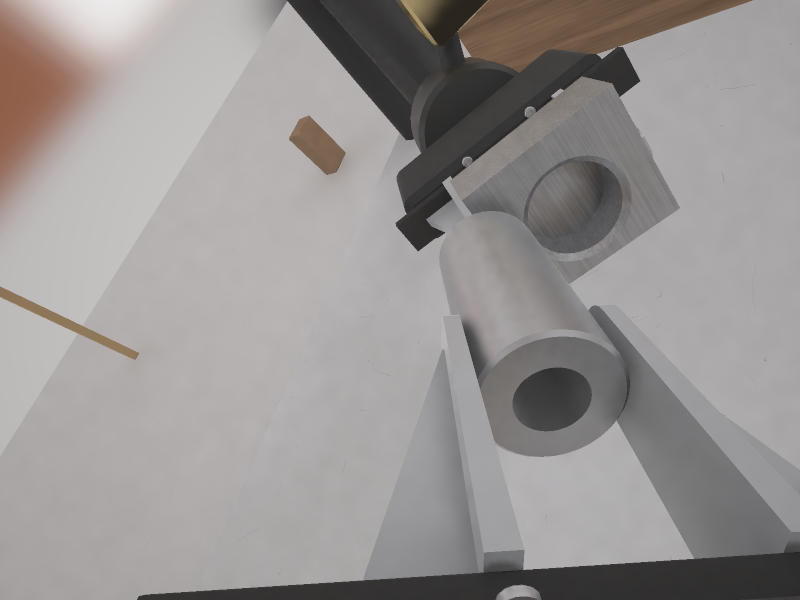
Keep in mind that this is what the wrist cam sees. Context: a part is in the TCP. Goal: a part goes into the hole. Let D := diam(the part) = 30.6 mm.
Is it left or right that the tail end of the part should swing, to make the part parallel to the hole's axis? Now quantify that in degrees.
right, 3°
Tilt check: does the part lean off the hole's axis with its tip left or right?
right
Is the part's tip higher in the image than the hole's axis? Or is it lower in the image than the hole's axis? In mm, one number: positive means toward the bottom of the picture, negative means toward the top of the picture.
12.4
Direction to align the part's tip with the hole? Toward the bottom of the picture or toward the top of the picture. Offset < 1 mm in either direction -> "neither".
up
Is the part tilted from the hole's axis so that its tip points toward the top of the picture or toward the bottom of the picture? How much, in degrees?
down, 1°
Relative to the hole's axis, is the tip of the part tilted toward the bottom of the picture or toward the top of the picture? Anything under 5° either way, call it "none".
none
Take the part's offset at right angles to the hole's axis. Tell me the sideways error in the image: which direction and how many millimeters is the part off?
Left, 29.7 mm
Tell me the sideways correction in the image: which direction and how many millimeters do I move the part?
Right, 29.7 mm
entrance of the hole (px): (577, 211)
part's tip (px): (487, 257)
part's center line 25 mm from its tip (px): (503, 292)
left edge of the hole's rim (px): (530, 212)
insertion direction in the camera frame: [-0.08, -0.46, 0.88]
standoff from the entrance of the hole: 6.6 mm
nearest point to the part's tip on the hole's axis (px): (585, 217)
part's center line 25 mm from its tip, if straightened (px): (508, 293)
